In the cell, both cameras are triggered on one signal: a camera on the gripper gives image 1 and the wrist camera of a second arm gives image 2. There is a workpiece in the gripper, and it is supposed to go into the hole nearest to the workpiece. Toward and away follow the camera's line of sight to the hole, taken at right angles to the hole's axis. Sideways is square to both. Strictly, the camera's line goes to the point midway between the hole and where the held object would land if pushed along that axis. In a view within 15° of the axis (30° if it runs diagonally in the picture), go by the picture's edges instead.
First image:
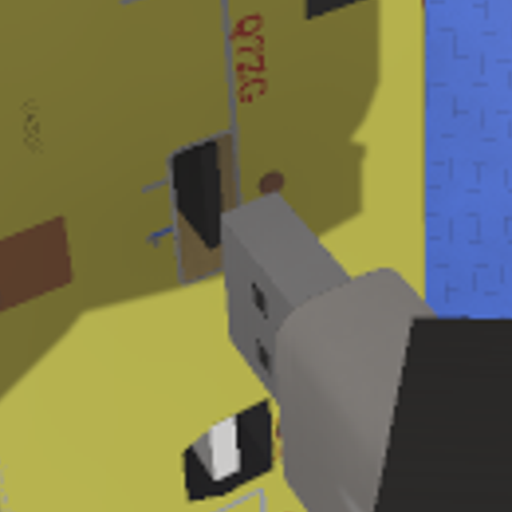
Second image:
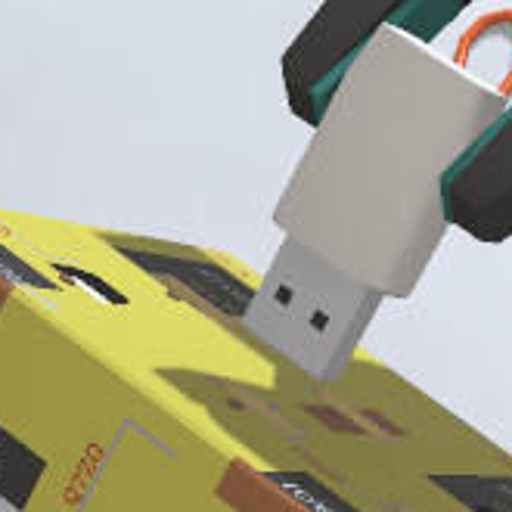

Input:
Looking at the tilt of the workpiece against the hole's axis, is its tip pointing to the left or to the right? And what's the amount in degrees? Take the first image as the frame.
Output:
0 deg
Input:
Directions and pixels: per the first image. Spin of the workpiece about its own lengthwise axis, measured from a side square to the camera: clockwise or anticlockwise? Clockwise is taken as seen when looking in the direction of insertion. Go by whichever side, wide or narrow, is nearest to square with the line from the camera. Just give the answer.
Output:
Clockwise
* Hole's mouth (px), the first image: (207, 208)
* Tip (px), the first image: (252, 265)
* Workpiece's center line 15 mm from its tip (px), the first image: (362, 404)
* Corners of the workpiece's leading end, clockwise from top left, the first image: (217, 212), (276, 188), (284, 314), (228, 340)
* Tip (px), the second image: (287, 353)
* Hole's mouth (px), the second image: (258, 407)
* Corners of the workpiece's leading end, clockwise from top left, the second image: (238, 323), (259, 326), (337, 383), (317, 381)
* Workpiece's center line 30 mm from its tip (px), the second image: (418, 112)
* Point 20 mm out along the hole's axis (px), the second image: (342, 251)
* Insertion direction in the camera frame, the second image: [-0.50, 0.81, 0.31]
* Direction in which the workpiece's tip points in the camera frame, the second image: [-0.50, 0.81, 0.31]
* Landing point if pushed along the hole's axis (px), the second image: (258, 407)
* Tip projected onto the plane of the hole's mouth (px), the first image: (206, 208)
